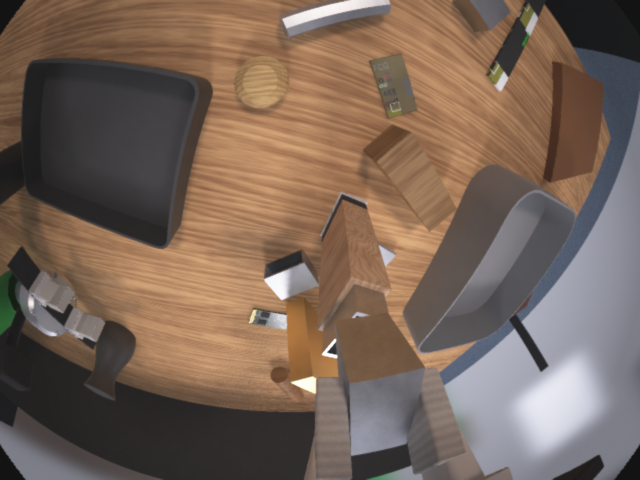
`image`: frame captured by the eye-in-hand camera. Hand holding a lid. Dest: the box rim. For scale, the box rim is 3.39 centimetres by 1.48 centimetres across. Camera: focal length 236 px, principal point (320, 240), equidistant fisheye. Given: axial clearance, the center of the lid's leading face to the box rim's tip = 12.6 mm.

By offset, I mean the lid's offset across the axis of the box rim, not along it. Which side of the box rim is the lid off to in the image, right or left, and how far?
Right, 2.7 mm
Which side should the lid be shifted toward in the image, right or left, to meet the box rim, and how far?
Left, 2.7 mm
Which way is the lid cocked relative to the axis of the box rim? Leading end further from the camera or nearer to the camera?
further
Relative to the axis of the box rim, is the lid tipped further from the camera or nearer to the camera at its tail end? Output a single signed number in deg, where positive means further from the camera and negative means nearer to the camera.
-20
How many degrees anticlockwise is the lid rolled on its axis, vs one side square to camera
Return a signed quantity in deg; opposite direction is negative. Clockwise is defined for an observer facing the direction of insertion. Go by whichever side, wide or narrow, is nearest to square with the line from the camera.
-14
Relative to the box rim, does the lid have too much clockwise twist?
No.
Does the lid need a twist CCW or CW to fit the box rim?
It needs a 27° twist CW.
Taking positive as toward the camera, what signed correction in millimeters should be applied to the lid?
-5.3 mm
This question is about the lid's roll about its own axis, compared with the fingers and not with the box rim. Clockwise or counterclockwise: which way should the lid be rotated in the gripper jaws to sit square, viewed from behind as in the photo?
Clockwise
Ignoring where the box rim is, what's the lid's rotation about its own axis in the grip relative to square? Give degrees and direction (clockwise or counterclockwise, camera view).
5° counterclockwise
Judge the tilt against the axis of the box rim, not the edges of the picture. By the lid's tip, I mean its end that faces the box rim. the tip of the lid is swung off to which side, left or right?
left
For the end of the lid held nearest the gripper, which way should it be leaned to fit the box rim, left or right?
left
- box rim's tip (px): (353, 339)
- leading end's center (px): (361, 358)
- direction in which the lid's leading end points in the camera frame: [-0.06, -0.18, 0.98]
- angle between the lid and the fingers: 16 degrees
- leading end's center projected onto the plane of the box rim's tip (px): (359, 332)
